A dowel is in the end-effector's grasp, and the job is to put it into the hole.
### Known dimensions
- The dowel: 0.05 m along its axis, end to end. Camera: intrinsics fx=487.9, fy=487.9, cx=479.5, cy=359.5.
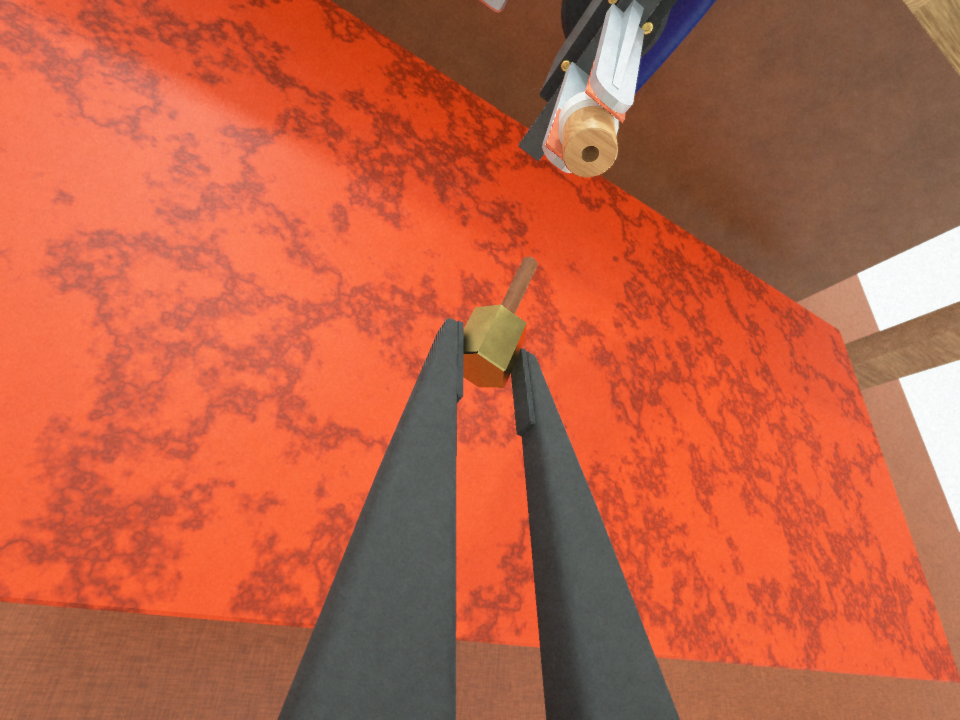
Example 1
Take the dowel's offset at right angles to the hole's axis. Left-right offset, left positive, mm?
21.4 mm

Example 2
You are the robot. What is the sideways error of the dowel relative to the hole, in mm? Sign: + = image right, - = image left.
-21.4 mm

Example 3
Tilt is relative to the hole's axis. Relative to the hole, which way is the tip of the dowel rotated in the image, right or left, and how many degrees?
Right, 17 degrees

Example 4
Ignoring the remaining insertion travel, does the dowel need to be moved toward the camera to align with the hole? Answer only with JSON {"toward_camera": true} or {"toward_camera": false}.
{"toward_camera": true}

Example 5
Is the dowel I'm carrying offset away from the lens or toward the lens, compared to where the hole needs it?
It's offset away from the lens.

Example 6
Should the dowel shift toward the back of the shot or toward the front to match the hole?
Toward the front
